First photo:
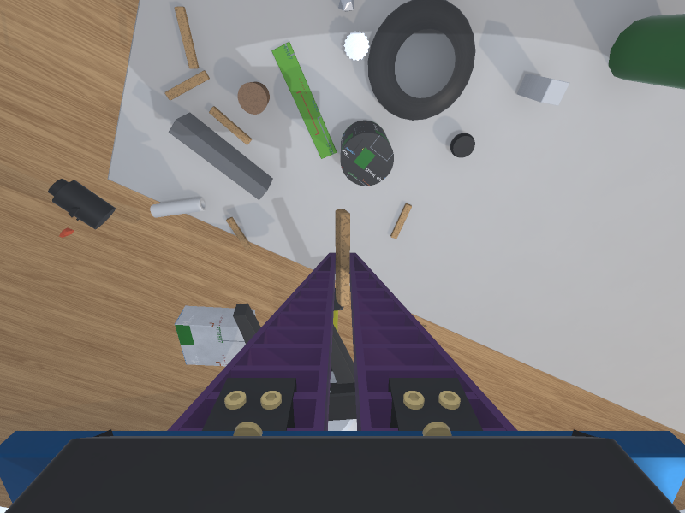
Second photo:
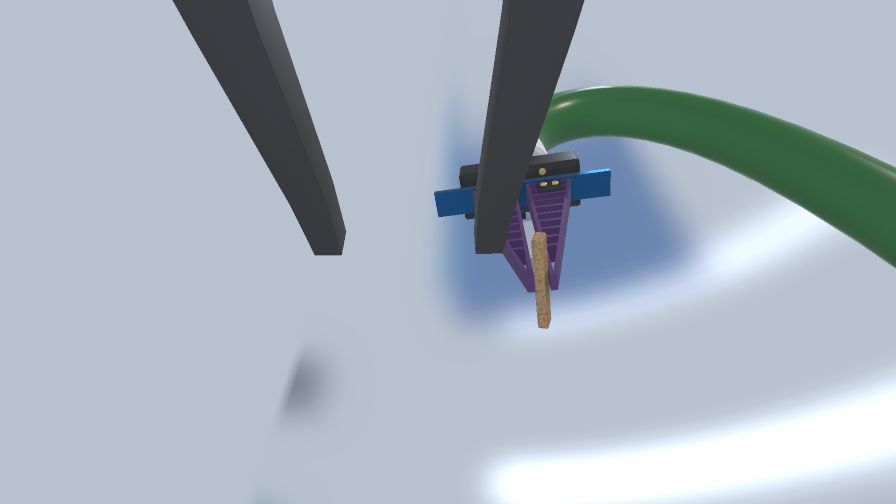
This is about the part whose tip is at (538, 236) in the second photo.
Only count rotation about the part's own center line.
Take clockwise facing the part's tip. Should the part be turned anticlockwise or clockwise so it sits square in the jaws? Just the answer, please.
anticlockwise

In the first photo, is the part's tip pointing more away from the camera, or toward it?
away

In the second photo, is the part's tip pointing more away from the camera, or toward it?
toward

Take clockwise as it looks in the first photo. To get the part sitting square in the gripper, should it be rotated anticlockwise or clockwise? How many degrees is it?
clockwise, 20°

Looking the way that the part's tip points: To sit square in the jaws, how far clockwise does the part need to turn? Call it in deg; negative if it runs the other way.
20

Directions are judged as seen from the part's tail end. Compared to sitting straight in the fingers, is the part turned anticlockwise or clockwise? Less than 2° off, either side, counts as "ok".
anticlockwise
